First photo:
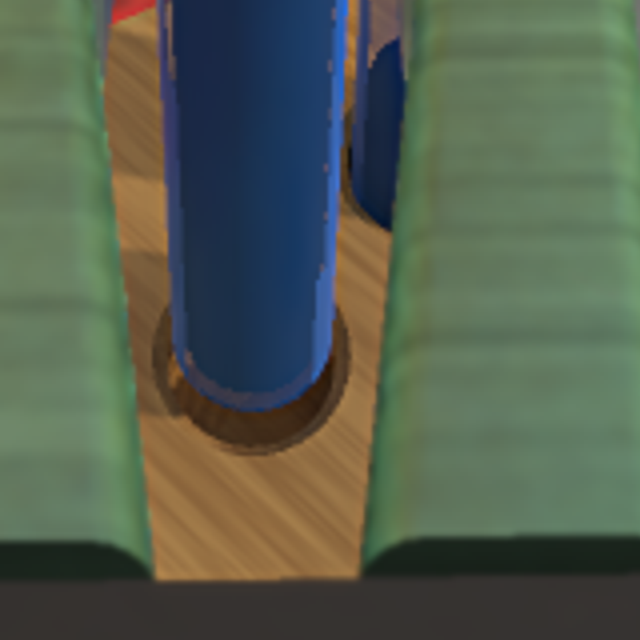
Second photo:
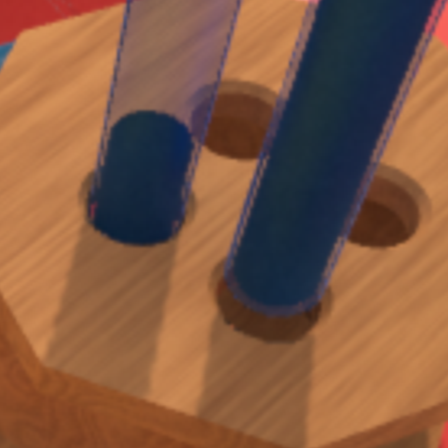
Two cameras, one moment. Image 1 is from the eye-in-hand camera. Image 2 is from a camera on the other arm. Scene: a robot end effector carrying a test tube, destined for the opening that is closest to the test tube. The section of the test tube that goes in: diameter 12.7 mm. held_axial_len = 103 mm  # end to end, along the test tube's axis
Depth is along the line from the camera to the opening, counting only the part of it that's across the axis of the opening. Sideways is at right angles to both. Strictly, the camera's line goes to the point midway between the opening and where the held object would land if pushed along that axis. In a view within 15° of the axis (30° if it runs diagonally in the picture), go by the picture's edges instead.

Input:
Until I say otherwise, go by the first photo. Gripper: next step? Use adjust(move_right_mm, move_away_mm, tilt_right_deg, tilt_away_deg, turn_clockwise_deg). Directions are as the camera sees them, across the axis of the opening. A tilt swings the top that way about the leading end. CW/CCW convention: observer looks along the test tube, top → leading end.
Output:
adjust(0.0, -0.3, 0, 0, 0)
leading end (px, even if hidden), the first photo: [252, 335]
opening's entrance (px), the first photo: [251, 353]
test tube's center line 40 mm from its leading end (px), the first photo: [252, 56]
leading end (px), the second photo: [272, 281]
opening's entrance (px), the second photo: [270, 293]
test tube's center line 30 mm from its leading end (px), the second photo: [340, 98]
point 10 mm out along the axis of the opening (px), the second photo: [290, 240]
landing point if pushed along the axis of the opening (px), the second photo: [268, 293]
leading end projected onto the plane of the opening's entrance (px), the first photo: [252, 349]
